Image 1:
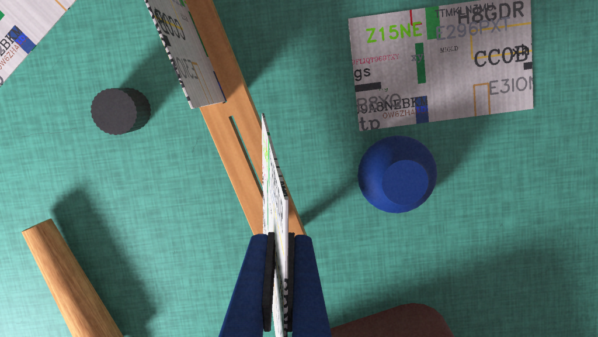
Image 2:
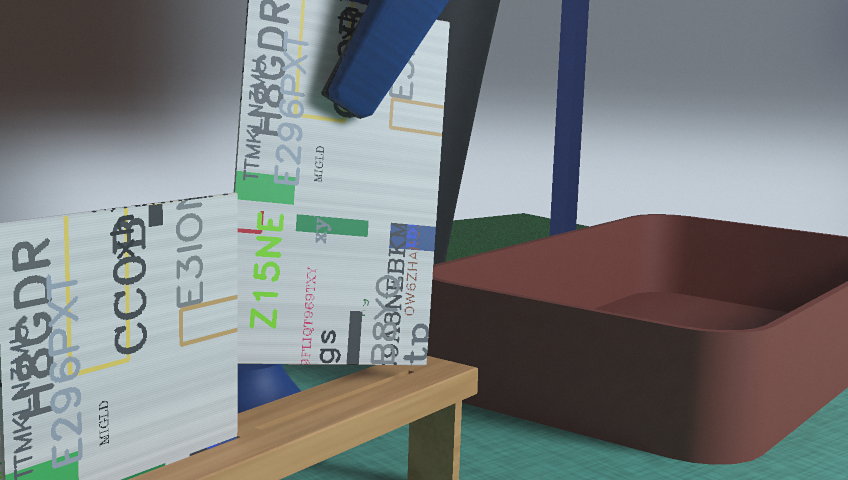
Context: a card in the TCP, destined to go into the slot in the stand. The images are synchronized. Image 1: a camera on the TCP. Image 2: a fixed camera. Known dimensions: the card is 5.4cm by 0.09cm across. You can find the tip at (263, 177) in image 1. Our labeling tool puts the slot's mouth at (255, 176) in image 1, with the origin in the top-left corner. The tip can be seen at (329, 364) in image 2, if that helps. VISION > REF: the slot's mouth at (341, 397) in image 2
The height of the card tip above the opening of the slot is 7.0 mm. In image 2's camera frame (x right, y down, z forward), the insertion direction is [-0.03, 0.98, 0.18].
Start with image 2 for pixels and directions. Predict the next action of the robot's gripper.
Tilt the card's rear end 2.9° left and 11.5° toward the camera, pivoting on its tip. Turn it 21.6° counterclockwise, as seen from its rear end. Shift the card 2.9 mm right and 3.2 mm toward the camera. Then guide it straight in.

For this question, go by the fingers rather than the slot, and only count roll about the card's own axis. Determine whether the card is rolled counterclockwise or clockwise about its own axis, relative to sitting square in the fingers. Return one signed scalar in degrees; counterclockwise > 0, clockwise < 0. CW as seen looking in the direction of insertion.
0.1
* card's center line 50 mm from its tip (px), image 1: (273, 234)
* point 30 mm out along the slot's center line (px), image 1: (245, 193)
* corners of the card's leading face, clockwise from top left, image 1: (261, 116), (263, 116), (265, 232), (263, 232)
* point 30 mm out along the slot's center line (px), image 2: (343, 272)
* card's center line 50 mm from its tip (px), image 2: (344, 153)
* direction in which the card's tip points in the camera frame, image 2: [-0.07, 1.00, -0.02]
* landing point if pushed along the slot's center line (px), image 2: (328, 392)
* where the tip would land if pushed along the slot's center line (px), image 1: (265, 173)

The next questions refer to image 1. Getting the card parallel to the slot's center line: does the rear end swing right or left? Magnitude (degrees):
left, 8.7°

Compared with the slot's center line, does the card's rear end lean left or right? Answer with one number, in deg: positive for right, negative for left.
8.7
